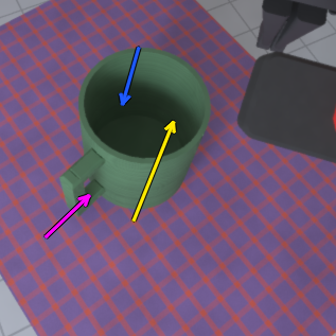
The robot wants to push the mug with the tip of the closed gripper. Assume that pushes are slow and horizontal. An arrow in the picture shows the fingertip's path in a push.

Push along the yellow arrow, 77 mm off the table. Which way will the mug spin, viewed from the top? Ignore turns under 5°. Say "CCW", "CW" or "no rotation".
CCW
